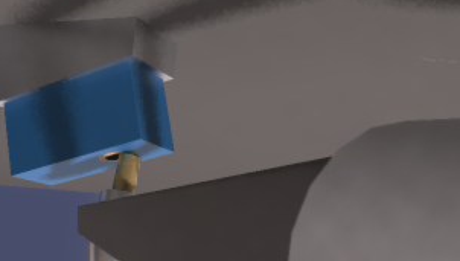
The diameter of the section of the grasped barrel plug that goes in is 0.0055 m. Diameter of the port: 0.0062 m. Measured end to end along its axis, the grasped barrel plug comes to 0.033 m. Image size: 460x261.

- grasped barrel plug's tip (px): [130, 154]
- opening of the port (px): [117, 156]
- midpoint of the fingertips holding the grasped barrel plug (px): [110, 218]
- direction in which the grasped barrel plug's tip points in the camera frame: [0.21, -0.92, 0.32]
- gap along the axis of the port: 0.8 mm
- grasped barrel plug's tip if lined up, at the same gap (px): [117, 159]
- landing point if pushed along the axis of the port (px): [130, 151]
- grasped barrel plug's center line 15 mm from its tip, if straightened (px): [139, 214]
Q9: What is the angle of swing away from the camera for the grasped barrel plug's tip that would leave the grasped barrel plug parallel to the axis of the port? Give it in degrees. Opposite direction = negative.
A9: -5
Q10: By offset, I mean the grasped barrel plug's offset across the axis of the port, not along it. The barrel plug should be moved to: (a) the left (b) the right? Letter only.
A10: a
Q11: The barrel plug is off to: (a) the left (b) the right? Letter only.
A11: b
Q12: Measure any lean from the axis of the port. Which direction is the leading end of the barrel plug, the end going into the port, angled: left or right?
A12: right
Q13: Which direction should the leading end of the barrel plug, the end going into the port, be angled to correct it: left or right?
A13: left
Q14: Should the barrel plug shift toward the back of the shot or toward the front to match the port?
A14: Toward the back
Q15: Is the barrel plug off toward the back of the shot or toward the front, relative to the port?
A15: Toward the front
